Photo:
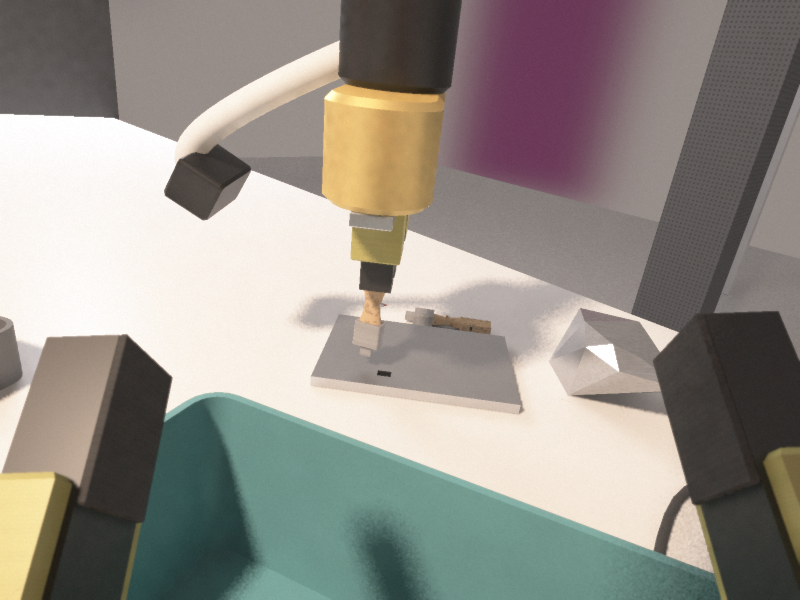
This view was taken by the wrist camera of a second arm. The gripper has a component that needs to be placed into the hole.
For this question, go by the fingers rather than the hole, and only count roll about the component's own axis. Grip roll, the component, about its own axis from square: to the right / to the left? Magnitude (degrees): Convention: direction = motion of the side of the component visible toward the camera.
Can't tell exactly from this view: probably between 21 degrees left and 19 degrees right. I'd look again from closer, or from another side.

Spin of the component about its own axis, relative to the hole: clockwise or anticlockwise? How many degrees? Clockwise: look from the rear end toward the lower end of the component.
Can't tell exactly from this view: somewhere between 30 degrees clockwise and 10 degrees anticlockwise. A closer look or another angle would help.

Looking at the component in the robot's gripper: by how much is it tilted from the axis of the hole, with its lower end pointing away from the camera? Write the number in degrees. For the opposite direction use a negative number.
-5

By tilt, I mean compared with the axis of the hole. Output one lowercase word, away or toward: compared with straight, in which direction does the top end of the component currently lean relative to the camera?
away

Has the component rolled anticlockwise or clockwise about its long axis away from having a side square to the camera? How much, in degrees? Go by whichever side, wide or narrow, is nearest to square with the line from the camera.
Can't tell exactly from this view: somewhere between 27 degrees clockwise and 14 degrees anticlockwise. I'd look again from closer, or from another side.

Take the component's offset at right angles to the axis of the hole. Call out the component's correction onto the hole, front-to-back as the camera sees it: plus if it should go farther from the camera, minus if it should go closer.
-6.4 mm

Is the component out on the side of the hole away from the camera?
Yes
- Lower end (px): [366, 354]
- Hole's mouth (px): [384, 373]
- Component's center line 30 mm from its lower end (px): [372, 302]
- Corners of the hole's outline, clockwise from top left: [378, 370], [391, 372], [390, 376], [377, 375]
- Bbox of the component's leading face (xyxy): [359, 351, 372, 357]
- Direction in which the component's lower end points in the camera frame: [-0.14, 0.94, 0.31]
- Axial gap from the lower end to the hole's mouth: 7.0 mm
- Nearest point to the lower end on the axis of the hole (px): [385, 362]
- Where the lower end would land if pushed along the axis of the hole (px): [365, 365]
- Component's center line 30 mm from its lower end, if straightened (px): [371, 304]
